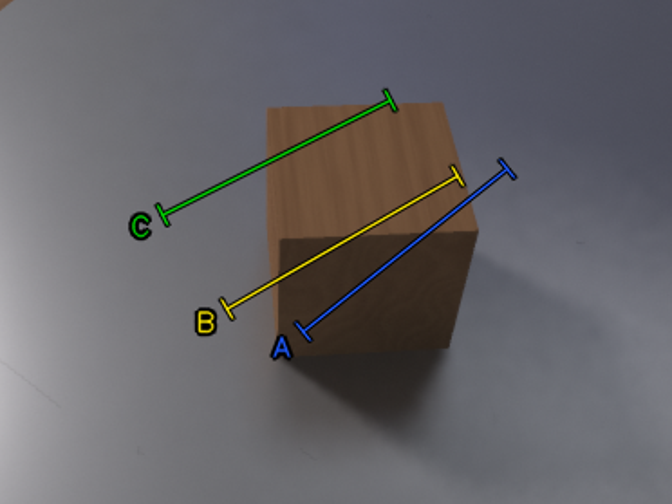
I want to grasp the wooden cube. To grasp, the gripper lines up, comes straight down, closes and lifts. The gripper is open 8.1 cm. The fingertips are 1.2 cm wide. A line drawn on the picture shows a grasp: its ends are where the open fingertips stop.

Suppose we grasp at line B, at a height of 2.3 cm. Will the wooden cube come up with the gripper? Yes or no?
Yes
